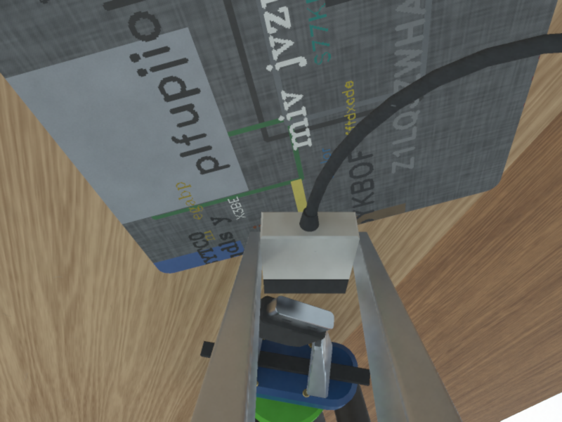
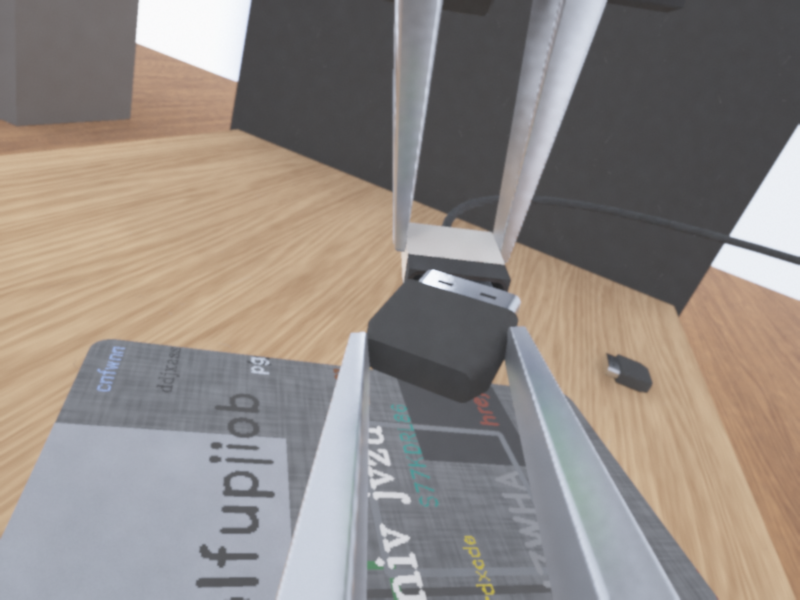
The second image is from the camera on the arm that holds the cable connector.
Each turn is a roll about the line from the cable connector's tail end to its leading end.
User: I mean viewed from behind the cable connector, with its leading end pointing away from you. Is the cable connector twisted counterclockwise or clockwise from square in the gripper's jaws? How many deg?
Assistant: clockwise, 3°
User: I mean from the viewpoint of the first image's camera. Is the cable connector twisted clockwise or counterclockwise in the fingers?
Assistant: counterclockwise
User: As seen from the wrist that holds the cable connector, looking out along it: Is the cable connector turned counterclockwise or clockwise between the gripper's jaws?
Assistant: clockwise
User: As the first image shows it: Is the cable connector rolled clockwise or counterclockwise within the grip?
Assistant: counterclockwise
